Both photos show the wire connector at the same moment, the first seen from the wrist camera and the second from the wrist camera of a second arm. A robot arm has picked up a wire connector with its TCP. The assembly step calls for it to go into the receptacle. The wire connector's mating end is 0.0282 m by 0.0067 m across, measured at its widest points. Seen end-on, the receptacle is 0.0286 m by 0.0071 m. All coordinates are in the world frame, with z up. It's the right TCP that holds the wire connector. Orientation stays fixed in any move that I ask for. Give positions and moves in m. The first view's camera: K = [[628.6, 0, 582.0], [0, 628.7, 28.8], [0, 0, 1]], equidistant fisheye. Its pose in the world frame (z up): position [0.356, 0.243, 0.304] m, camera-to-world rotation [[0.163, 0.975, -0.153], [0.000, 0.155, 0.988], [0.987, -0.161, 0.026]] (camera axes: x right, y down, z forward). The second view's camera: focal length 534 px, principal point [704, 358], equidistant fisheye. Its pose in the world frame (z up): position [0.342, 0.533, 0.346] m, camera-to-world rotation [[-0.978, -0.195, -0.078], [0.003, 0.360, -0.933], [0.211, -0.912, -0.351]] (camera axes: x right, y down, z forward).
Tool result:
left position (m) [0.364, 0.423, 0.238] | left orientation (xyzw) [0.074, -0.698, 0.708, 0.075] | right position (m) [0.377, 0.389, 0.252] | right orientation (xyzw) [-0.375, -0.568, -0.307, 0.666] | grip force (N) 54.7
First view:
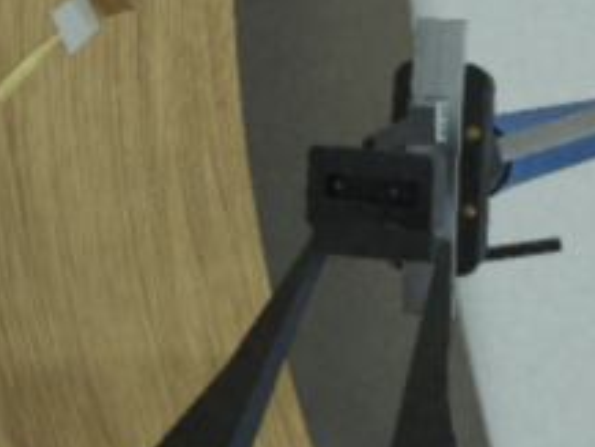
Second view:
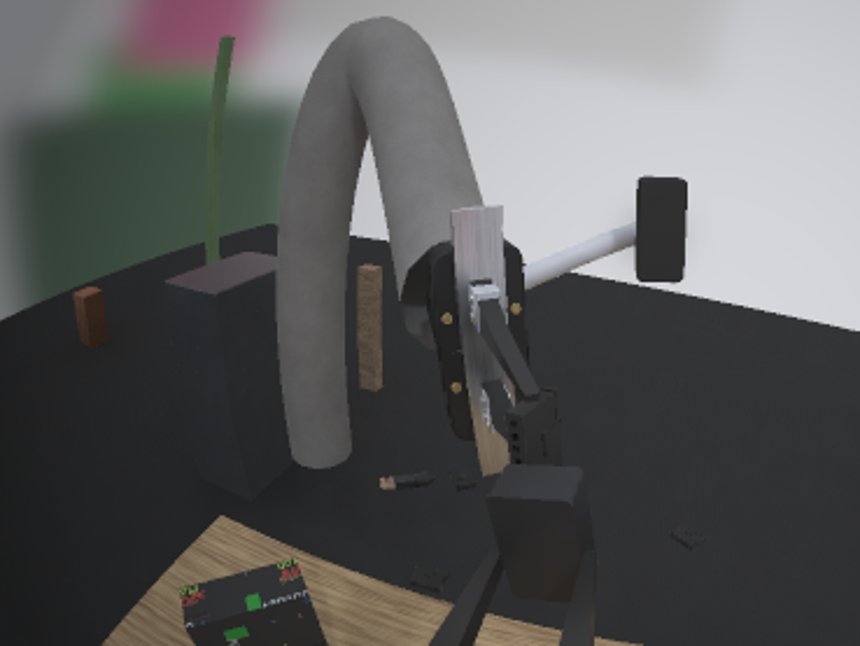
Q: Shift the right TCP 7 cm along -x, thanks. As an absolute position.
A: [0.307, 0.389, 0.252]
